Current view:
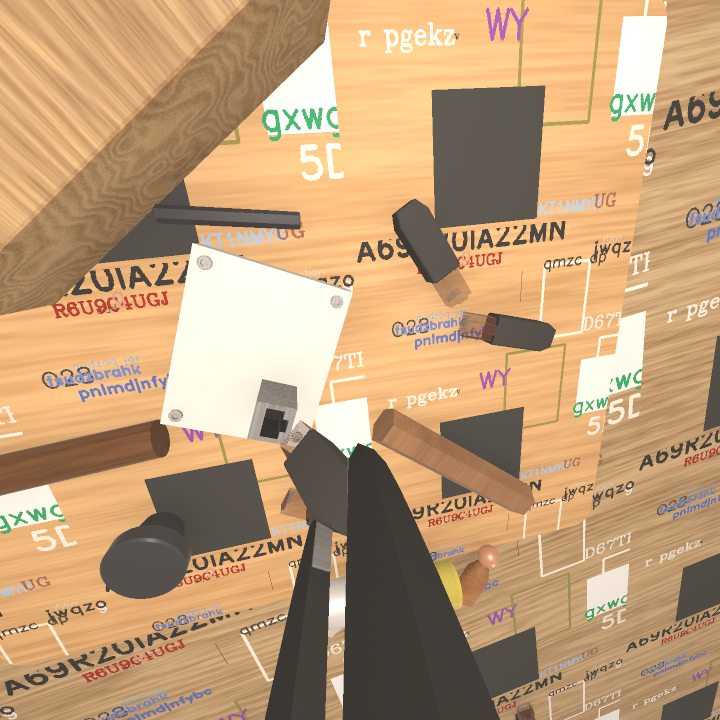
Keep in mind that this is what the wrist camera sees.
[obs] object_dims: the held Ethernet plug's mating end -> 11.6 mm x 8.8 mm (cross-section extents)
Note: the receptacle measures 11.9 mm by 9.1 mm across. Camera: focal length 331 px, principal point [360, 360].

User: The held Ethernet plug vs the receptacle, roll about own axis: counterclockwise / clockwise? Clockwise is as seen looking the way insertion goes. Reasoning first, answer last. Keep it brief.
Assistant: Across its tip, its midline runs from [286, 450] to [306, 424]
Matched to the receptacle, that would run from [293, 452] to [300, 421]
So it's rolled about 28° clockwise
So: Clockwise
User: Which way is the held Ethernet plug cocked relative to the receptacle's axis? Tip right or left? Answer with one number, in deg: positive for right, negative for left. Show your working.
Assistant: Tip at [296, 437]
30 mm back along its center line: [325, 475]
If it were straight, that would be at [297, 492]
The difference has a component of 27.3 px right
At about 3.56 px/mm, that's 27.3 / 3.56 = 7.7 mm
Its rear end leans asin(7.7 / 30) = 15° that way, so its tip points left
So: -15
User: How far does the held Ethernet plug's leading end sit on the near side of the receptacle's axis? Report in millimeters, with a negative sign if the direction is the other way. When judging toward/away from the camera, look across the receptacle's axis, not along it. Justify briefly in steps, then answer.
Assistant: Tip at [296, 437], receptacle at [272, 423]
Gap along the axis ≈ 6.1 mm
Pushed straight in, it lands at [296, 428]
Its miss has a component of 4.4 px to the far side
Scale that way ≈ 2.37 px/mm
Offset = 4.4 / 2.37 = 1.9 mm
So: -1.9
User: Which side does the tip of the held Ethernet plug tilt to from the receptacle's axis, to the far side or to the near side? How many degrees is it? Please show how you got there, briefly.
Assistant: Tip at [296, 437]
30 mm back along its center line: [325, 475]
If it were straight, that would be at [297, 492]
The difference has a component of 12.9 px to the near side
At about 3.0 px/mm, that's 12.9 / 3.0 = 4.3 mm
Its rear end leans asin(4.3 / 30) = 8° that way, so its tip points to the far side
So: 8° to the far side
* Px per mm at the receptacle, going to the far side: 2.4
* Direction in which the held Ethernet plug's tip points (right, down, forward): [-0.44, -0.17, 0.88]
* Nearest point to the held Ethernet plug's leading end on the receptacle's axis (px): [271, 432]
